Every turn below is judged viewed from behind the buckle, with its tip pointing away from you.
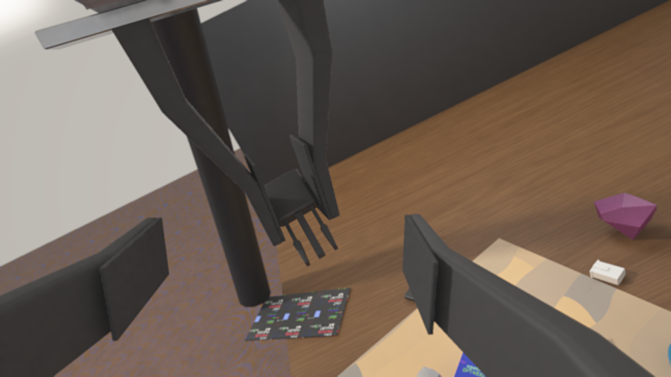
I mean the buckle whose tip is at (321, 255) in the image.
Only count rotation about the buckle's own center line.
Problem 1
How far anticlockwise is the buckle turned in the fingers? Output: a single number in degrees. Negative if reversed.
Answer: -9

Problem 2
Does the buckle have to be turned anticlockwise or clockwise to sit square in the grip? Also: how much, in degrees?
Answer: 9° anticlockwise
